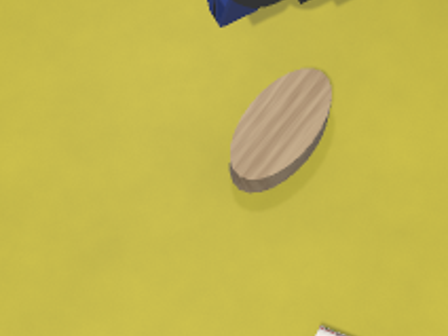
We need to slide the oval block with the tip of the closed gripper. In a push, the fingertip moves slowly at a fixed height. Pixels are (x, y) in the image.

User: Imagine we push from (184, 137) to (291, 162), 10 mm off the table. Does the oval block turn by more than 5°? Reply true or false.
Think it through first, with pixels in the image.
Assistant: In the image, it goes mostly right.
The center of mass is at (280, 130).
The push's line passes below the center of mass.
Pushing right, below the center of mass, turns it counterclockwise.
Answer: true
